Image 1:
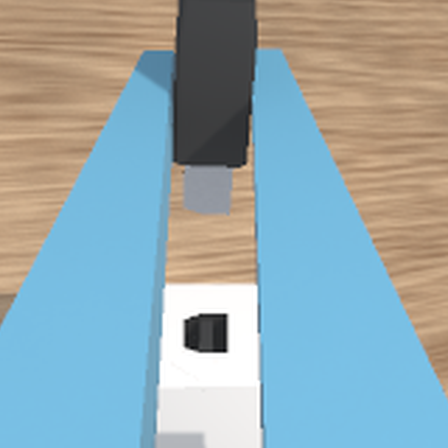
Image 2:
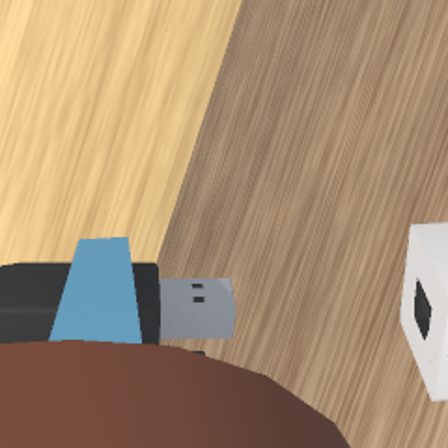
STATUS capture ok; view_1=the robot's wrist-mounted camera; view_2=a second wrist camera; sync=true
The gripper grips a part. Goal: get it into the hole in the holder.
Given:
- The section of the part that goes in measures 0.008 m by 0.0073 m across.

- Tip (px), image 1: [206, 196]
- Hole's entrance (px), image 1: [205, 332]
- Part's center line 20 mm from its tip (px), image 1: [212, 97]
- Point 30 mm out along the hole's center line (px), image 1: [200, 206]
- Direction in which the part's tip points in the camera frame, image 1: [-0.06, 0.83, 0.55]
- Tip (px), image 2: [232, 310]
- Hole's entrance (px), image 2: [421, 311]
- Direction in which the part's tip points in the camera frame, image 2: [1.00, 0.00, 0.01]
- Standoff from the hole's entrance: 30 mm
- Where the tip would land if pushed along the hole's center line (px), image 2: [419, 300]
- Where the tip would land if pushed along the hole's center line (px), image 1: [211, 325]
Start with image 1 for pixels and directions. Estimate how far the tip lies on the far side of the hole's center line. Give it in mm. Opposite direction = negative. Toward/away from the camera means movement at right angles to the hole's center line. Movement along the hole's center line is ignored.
2
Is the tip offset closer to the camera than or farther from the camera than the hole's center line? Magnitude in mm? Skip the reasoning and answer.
2 mm farther
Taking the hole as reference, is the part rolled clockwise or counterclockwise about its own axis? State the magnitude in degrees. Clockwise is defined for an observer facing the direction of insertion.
0 degrees
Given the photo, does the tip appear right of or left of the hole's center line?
Right
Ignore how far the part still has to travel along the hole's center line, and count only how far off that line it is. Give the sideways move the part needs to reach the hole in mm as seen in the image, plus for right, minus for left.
-1 mm
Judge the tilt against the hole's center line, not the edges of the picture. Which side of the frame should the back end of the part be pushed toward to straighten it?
Left
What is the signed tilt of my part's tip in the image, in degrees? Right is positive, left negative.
-4°
